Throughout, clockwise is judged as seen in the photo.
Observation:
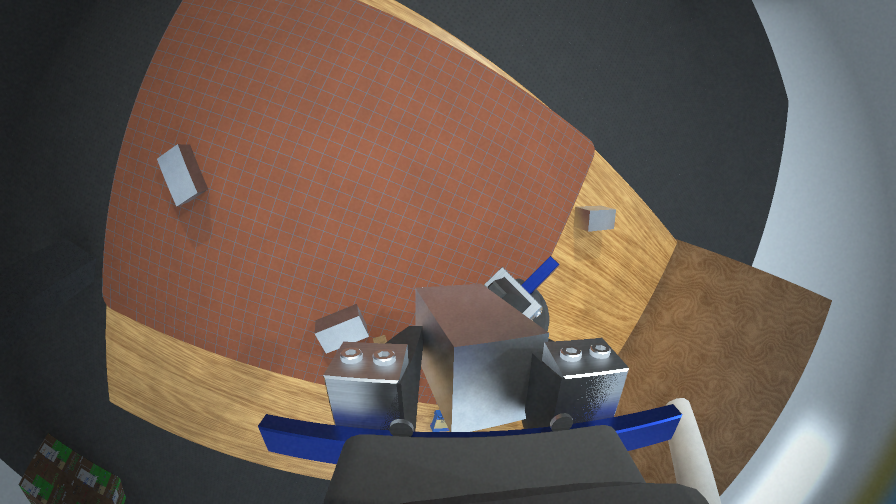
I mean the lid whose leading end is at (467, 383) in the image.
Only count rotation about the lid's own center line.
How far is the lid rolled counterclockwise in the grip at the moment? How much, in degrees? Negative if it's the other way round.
16
